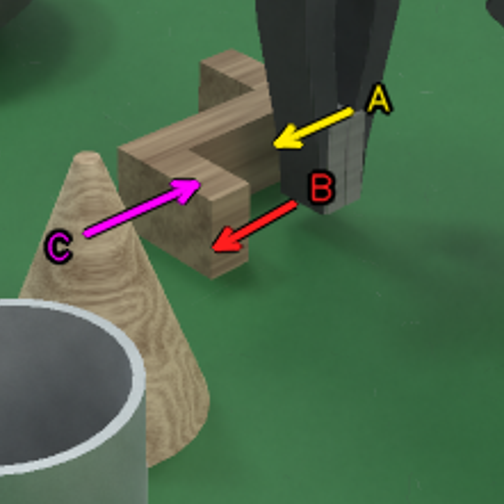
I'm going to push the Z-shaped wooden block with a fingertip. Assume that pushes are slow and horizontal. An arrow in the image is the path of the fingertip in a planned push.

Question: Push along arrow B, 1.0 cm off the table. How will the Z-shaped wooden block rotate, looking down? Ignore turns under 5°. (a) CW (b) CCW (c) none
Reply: a
